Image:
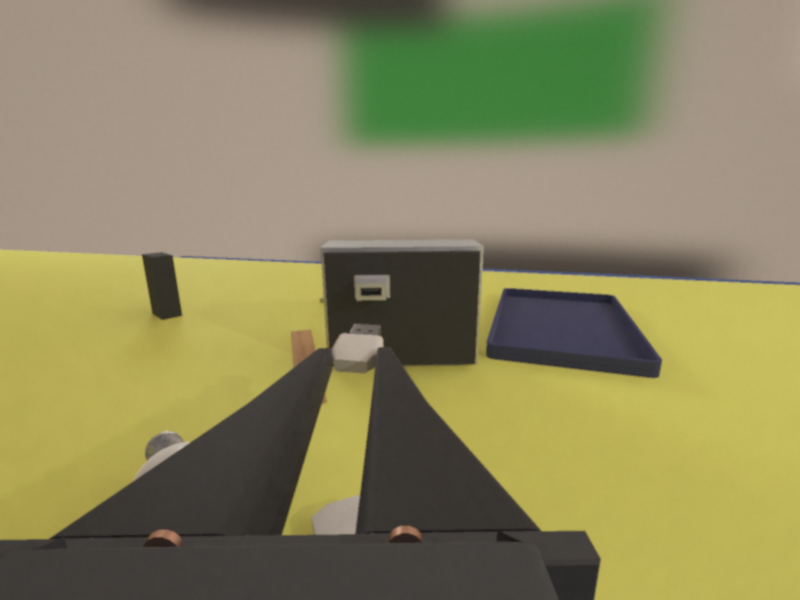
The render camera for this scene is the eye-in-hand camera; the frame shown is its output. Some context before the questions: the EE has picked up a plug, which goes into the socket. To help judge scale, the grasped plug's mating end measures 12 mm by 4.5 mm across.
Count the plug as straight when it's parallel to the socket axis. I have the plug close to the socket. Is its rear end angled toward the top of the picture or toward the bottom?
Bottom
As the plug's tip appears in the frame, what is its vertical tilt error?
Tip tilted up
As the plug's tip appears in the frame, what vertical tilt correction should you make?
Tip tilted down
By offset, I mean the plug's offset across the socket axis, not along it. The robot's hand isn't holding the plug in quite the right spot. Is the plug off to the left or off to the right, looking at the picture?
It's off to the right.
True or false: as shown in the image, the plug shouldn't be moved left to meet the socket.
False
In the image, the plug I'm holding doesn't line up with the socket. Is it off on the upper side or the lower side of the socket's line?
lower
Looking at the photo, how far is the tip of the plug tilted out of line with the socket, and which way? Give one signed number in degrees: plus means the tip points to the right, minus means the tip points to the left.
9°
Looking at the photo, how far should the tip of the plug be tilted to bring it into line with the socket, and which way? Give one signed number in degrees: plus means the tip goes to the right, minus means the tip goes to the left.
-9°
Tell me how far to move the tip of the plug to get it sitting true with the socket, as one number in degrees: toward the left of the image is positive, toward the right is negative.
9°
